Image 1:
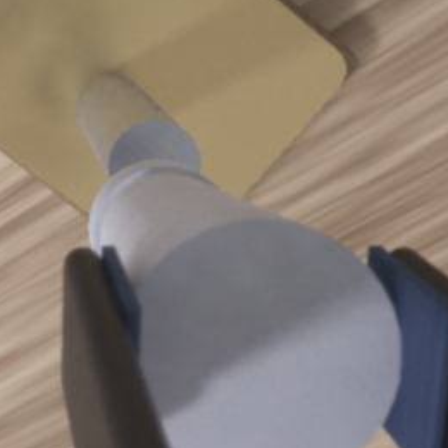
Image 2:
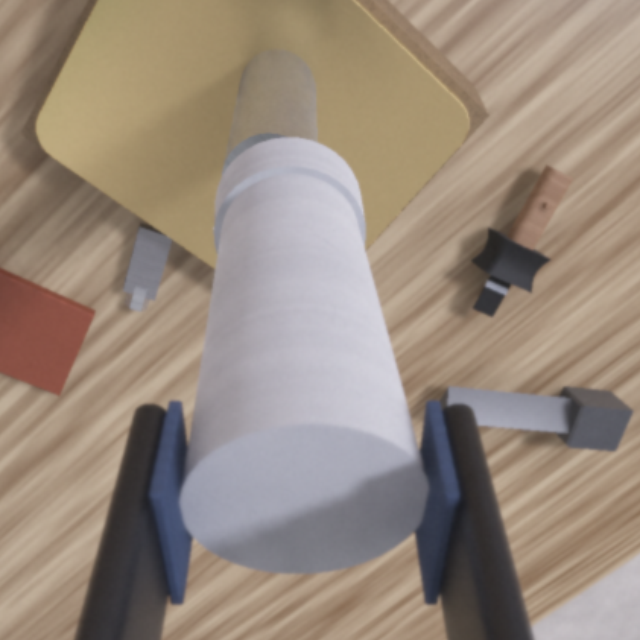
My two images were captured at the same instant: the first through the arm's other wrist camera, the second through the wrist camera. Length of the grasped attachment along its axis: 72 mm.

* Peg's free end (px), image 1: [154, 165]
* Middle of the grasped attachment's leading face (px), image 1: [157, 227]
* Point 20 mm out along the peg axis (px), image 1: [174, 192]
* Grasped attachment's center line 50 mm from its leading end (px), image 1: [216, 301]
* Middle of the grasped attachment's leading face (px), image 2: [288, 208]
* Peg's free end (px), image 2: [270, 184]
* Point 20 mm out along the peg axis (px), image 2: [267, 224]
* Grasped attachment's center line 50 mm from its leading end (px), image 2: [298, 393]
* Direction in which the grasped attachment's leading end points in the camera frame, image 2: [-0.04, -0.79, 0.61]
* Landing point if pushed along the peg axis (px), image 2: [290, 157]
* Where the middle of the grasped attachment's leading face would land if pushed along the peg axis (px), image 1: [134, 189]

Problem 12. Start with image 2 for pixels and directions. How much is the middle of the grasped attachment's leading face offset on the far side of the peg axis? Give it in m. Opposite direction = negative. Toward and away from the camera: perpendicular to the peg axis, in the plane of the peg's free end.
-0.0061

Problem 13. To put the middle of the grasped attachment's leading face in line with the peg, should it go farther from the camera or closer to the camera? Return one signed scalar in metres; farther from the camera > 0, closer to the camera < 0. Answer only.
+0.0061

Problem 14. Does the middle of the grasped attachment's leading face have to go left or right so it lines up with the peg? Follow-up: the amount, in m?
Left, 0.0040 m

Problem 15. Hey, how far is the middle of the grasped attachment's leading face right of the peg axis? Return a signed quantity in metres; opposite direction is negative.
+0.0040

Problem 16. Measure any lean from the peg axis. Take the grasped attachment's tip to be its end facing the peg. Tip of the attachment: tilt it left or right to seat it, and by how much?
Right by 3°

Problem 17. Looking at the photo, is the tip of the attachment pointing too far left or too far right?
It's pointing too far left.

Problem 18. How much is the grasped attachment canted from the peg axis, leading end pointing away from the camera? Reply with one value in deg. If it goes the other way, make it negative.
-7

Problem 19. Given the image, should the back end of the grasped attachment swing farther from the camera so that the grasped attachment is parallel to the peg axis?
No

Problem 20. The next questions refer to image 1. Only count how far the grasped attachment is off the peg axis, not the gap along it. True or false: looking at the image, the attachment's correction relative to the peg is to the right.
True

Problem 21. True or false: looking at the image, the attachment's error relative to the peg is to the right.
False
